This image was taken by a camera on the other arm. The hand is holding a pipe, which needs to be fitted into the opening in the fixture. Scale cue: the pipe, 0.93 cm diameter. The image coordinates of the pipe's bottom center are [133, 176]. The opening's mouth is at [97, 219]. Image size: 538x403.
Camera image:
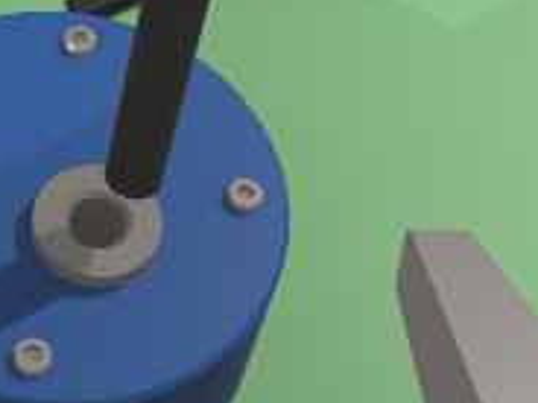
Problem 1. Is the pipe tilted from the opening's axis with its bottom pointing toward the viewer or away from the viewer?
Toward
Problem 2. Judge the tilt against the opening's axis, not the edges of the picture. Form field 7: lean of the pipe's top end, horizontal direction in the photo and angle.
Right, 2°
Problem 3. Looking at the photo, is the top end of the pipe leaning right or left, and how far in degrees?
Right, 2°
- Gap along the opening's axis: 0.0119 m
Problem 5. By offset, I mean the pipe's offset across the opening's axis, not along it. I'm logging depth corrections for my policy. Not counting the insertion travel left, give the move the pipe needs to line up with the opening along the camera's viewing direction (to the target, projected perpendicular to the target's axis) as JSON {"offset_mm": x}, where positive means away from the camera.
{"offset_mm": -1.8}
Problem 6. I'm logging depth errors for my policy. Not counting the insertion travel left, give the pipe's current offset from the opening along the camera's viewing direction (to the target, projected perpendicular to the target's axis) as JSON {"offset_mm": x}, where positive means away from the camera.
{"offset_mm": 1.8}
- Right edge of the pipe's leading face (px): [162, 182]
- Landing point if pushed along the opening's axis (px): [125, 215]
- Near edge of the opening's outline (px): [92, 244]
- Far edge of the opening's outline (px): [102, 195]
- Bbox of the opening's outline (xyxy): [68, 194, 126, 245]
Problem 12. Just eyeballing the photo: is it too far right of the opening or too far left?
It's too far right.
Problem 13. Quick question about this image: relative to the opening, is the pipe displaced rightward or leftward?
It's displaced rightward.
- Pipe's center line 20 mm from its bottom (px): [153, 91]
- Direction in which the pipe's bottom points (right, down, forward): [-0.08, 0.70, 0.71]
